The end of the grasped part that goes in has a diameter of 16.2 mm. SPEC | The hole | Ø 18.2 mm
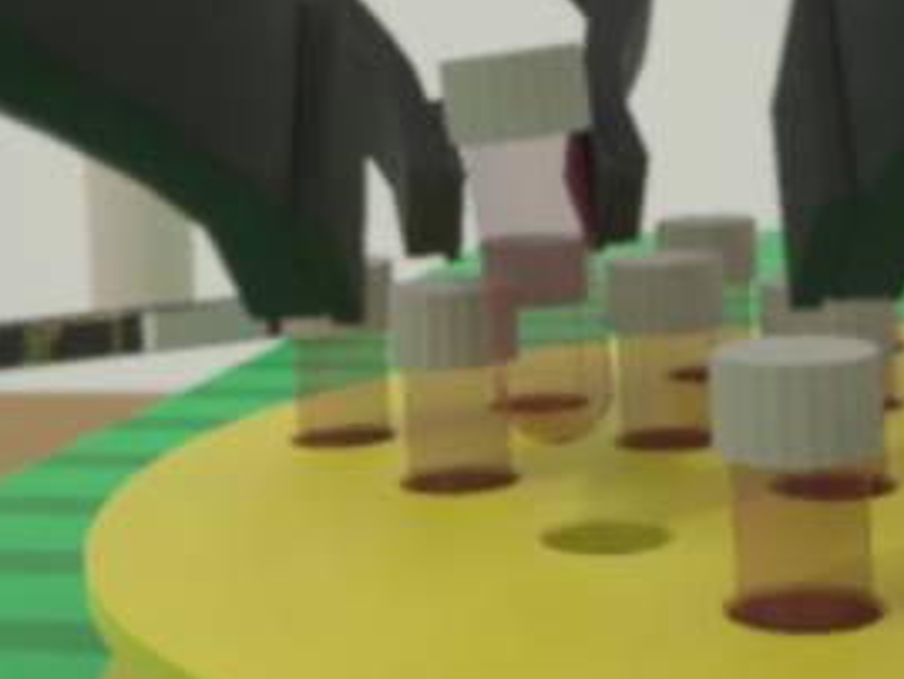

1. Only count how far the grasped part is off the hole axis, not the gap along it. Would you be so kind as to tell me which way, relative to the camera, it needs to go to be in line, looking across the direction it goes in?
Toward the camera

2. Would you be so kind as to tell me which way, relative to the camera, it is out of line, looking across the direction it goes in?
Away from the camera

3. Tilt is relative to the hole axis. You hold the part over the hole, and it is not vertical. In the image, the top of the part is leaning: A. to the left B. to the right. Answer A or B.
A

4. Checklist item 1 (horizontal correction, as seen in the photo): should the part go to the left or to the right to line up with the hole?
Right

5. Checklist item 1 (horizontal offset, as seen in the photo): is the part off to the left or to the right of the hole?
Left
